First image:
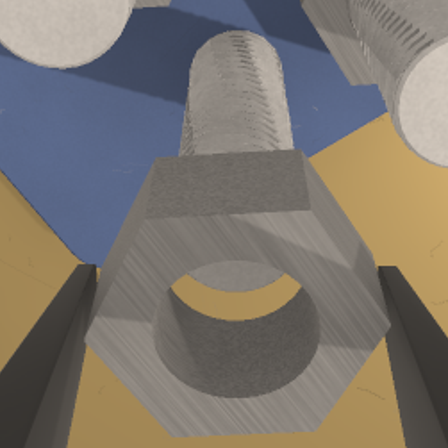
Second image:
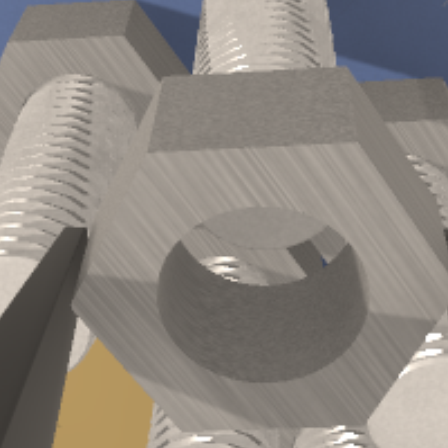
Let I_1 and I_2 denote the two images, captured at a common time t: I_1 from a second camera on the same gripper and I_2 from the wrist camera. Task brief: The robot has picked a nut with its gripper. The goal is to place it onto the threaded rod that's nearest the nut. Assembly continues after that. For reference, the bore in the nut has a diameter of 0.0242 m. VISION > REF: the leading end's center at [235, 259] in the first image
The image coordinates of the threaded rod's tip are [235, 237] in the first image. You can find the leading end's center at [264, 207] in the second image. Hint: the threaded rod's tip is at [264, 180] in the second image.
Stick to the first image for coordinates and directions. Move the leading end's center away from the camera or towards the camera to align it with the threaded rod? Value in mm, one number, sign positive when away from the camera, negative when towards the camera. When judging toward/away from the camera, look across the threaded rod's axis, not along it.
0.0
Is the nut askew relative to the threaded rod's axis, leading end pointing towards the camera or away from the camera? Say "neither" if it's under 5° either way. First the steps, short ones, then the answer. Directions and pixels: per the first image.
If it were straight, the nut would be seen about 31° from end-on
It's seen about 31° from end-on
Its back end leans 31 - 31 = 0°
=> neither
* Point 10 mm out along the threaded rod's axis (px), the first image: [235, 268]
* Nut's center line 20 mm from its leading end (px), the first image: [236, 331]
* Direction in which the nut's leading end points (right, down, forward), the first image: [0.02, -0.49, 0.87]
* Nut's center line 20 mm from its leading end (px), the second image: [262, 296]
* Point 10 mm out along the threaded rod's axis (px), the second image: [264, 218]
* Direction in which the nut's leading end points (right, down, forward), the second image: [0.03, -0.49, 0.87]
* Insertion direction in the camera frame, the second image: [0.02, -0.49, 0.87]
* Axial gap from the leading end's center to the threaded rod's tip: 7.3 mm
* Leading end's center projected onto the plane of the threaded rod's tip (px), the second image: [264, 180]
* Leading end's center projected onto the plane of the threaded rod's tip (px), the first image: [235, 237]
